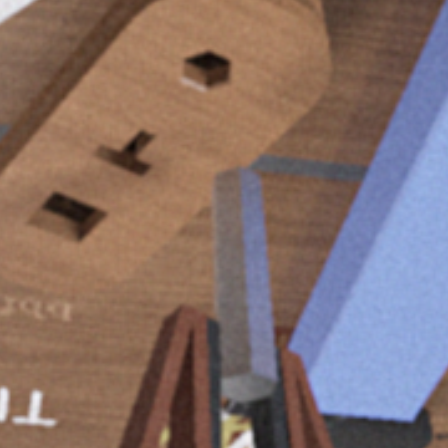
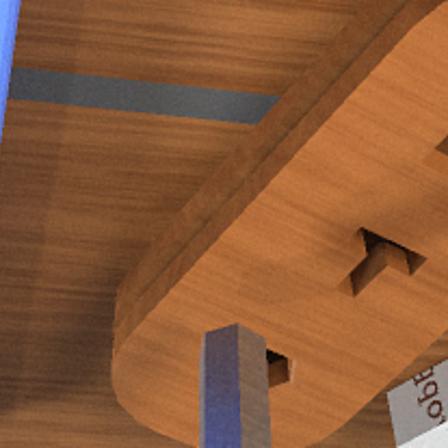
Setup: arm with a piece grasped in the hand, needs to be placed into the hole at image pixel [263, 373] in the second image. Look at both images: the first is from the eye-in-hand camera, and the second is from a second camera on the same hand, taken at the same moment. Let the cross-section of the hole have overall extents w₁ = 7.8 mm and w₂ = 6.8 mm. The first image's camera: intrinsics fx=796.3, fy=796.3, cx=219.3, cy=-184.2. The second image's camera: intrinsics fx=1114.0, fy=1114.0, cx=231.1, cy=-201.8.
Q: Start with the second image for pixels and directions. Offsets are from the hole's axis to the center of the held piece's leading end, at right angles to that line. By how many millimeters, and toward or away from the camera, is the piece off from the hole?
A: 14.8 mm toward the camera.
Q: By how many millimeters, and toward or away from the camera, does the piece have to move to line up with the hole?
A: 14.8 mm away from the camera.
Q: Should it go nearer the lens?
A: No
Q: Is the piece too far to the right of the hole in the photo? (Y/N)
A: N
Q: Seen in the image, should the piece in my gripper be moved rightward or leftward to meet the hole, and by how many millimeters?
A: Rightward, 3.3 mm
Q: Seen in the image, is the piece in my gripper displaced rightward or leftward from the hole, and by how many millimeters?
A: Leftward, 3.3 mm
